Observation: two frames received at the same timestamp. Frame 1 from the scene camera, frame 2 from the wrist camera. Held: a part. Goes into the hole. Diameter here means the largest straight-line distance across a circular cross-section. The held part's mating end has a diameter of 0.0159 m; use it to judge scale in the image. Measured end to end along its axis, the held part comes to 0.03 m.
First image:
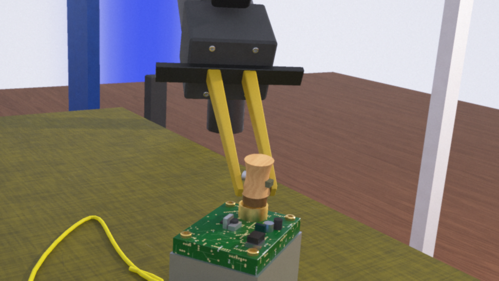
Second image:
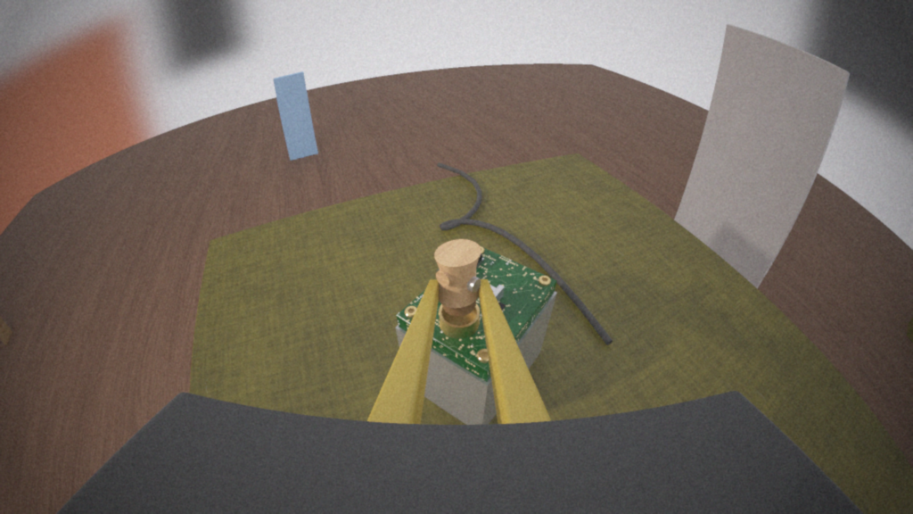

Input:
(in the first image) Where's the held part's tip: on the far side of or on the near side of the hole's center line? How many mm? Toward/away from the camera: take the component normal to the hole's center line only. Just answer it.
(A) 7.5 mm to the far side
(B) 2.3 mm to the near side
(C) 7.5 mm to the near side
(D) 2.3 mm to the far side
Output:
B

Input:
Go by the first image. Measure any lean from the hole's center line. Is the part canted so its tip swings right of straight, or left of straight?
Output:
Left

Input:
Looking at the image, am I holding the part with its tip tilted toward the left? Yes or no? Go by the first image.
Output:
Yes

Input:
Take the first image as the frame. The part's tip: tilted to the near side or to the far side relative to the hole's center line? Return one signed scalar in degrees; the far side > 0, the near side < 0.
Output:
5.1

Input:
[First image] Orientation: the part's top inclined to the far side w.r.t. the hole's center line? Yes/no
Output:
No
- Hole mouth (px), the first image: (253, 204)
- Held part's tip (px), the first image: (254, 202)
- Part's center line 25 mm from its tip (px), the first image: (258, 166)
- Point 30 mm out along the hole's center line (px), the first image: (256, 160)
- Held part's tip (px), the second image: (459, 305)
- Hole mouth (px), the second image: (459, 311)
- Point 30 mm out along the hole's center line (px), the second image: (459, 263)
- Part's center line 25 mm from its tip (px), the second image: (458, 261)
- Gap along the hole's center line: 2.1 mm
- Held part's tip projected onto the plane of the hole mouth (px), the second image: (459, 307)
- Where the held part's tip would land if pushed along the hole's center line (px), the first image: (254, 205)

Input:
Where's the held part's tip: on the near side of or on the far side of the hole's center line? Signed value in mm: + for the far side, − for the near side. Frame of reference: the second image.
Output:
2.3

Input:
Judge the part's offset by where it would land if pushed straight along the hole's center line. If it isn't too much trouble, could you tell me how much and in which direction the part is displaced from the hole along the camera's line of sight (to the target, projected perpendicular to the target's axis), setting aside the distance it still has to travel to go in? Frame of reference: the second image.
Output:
2.3 mm away from the camera
